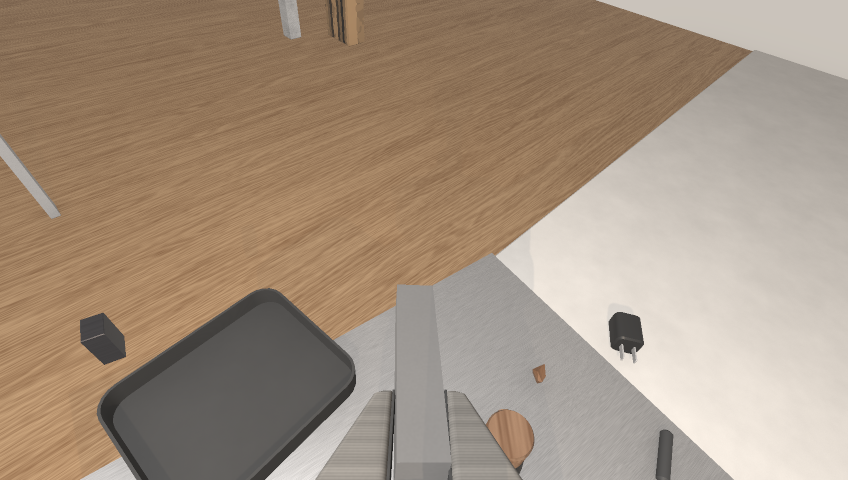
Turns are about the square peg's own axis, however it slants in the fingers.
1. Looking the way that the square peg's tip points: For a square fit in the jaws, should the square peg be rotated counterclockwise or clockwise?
Counterclockwise
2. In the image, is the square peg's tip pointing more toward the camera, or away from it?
Away
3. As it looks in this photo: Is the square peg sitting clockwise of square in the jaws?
Yes
